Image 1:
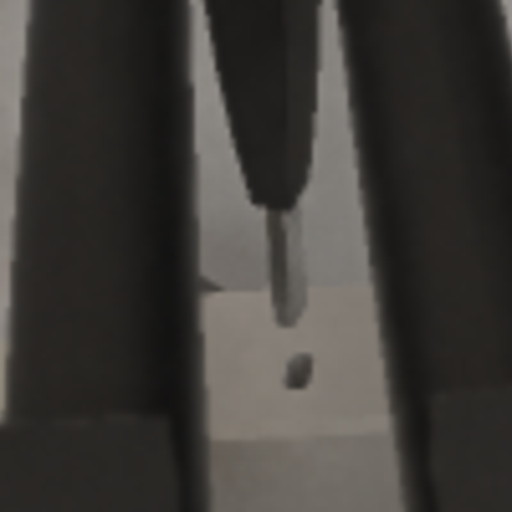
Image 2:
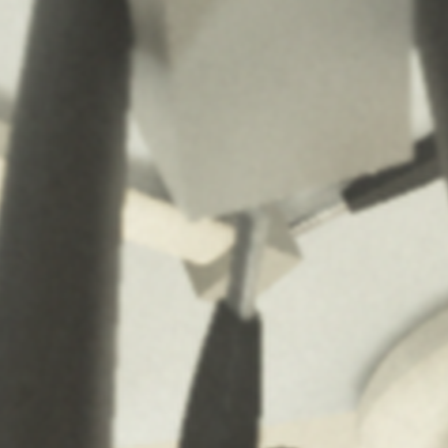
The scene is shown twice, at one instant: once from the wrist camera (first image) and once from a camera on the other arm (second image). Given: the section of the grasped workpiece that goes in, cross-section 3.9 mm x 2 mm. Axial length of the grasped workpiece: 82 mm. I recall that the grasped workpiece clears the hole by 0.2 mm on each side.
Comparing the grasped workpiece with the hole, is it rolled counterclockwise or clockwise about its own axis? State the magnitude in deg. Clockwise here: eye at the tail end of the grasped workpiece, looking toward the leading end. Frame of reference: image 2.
Can't tell exactly from this view: probably between 29° clockwise and 8° counterclockwise. A closer look or another angle would help.
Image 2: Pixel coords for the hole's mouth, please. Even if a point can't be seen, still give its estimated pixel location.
[260, 165]
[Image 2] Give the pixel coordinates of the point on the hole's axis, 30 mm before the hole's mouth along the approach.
[273, 353]
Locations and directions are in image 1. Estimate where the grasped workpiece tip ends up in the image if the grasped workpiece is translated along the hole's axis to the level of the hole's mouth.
[309, 365]
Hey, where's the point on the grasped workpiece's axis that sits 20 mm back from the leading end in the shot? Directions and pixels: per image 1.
[276, 140]
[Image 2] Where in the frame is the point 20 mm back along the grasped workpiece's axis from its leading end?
[234, 341]
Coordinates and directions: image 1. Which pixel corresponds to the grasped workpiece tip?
[291, 312]
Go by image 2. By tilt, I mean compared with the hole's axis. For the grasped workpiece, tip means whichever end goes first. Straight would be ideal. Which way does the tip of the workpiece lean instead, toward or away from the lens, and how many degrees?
Away from the lens, 4°
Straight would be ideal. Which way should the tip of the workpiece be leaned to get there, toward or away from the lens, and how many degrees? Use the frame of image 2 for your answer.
Toward the lens, 4°
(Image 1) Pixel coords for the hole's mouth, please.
[299, 371]
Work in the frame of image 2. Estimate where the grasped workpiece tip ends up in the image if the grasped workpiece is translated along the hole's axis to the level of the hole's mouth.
[250, 163]
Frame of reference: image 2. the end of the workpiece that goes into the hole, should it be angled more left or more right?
left
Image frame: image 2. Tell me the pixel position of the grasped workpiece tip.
[253, 210]
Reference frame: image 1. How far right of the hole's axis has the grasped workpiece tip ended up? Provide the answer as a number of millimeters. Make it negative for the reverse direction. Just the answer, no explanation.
1
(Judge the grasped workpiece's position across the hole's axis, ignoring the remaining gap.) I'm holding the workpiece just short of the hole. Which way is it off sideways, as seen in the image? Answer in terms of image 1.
Right.
